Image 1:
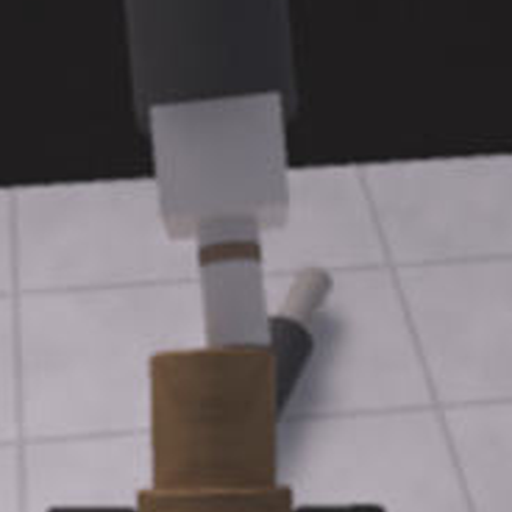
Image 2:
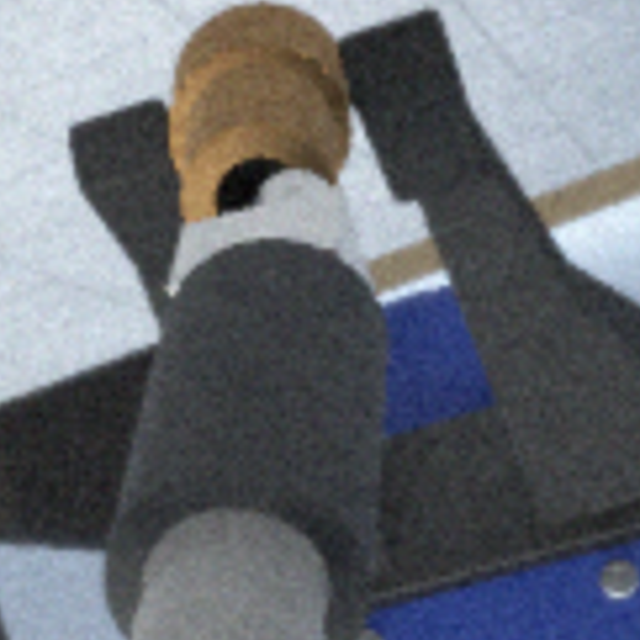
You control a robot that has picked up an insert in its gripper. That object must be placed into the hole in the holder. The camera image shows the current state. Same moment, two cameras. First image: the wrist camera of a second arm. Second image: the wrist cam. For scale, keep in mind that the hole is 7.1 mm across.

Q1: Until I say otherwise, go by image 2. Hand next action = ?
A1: Swing the insert's back end 4° right, pivoting on its tip. Move the insert 2.9 mm left. Then push it straight in.
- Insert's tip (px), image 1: (238,347)
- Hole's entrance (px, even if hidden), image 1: (211,353)
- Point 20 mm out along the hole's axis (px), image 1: (207,150)
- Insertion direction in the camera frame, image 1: [0.02, 1.00, -0.01]
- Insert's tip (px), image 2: (296,205)
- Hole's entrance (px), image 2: (259,199)
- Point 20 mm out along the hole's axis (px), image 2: (258,315)
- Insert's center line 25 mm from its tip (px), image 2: (272,357)
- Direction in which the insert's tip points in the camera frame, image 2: [0.12, -0.55, 0.82]
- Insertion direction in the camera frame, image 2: [0.05, -0.55, 0.84]
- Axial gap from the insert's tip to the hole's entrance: 0.4 mm
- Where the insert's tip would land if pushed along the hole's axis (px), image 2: (296,203)
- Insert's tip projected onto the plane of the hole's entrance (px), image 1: (238,351)
